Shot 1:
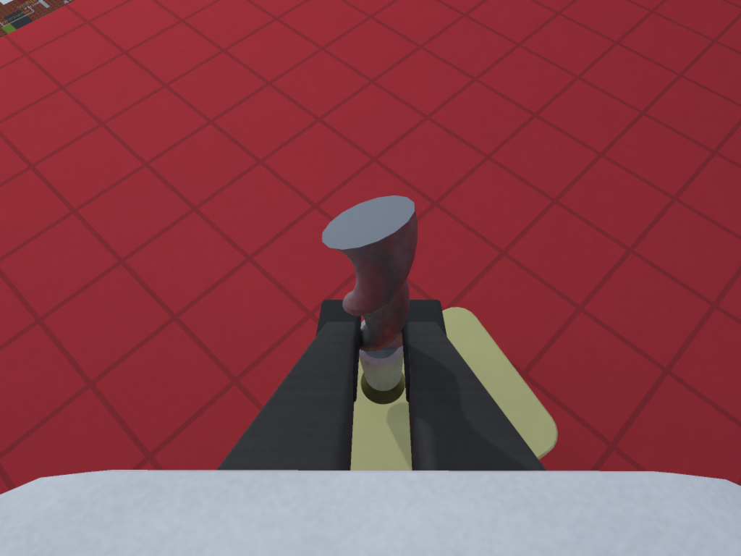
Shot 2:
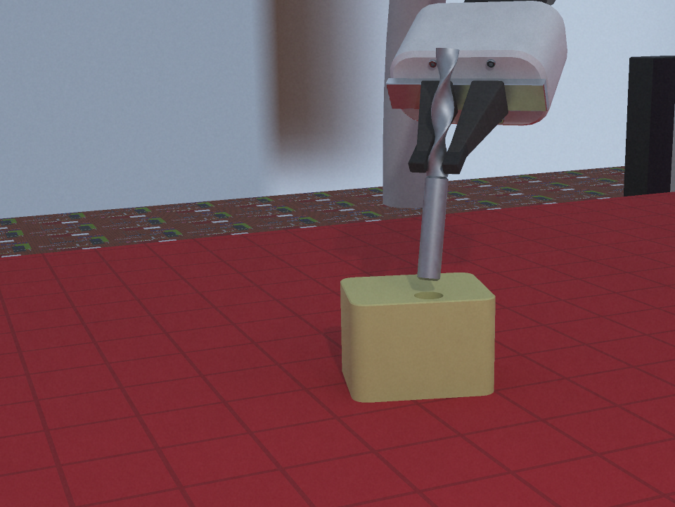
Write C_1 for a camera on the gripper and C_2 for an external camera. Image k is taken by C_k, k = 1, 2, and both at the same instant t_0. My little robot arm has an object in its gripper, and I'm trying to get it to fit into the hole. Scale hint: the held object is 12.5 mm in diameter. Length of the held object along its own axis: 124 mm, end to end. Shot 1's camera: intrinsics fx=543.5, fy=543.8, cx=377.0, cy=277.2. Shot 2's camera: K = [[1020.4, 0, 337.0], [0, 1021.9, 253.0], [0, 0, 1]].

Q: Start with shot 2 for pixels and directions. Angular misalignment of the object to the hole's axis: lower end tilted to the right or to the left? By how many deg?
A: Left, 4.7°

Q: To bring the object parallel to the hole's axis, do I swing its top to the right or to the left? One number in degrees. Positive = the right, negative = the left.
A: -4.7

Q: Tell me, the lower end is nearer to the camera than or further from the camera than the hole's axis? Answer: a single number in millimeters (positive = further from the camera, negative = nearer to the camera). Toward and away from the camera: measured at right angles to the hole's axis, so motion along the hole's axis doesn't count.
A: 0

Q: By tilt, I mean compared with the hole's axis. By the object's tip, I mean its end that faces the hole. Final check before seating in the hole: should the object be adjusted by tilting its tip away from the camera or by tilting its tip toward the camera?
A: It should be adjusted by tilting its tip 10.6° away from the camera.

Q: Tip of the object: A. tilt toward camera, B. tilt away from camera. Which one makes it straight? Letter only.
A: B

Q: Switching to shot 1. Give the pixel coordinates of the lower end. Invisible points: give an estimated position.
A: (383, 372)

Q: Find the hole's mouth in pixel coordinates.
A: (383, 382)

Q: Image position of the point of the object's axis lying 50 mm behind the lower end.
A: (380, 343)

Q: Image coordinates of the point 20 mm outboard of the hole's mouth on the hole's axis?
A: (383, 361)

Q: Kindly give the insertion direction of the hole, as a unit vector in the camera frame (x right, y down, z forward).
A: [0.01, 0.50, 0.87]

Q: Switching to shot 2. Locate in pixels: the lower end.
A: (428, 279)

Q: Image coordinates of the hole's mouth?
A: (428, 295)

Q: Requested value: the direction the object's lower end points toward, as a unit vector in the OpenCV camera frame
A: [-0.08, 1.00, 0.04]

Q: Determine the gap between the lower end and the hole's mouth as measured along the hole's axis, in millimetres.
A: 9 mm

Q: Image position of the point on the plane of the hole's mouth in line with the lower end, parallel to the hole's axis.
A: (428, 295)

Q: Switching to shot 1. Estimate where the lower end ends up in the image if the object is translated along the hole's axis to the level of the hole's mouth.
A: (383, 381)
